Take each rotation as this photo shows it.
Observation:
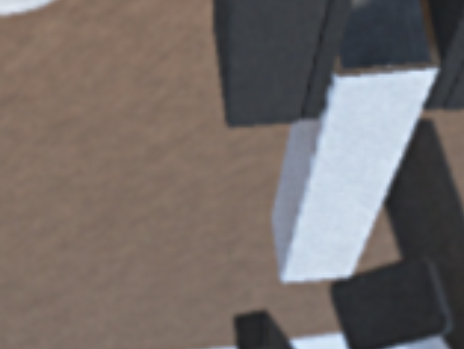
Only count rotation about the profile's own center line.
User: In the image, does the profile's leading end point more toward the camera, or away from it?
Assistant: away
